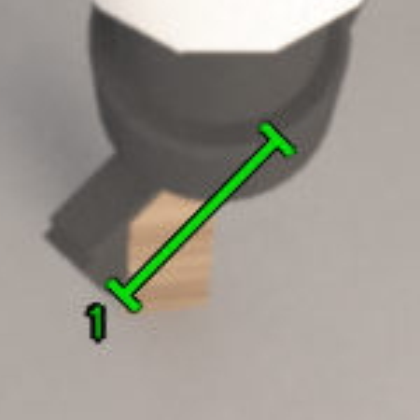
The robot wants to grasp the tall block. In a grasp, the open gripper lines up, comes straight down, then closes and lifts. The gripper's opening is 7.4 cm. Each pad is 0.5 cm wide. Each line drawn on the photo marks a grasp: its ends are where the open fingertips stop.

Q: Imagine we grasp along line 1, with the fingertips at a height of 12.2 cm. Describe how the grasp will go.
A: A finger catches its edge, and pushes it aside.
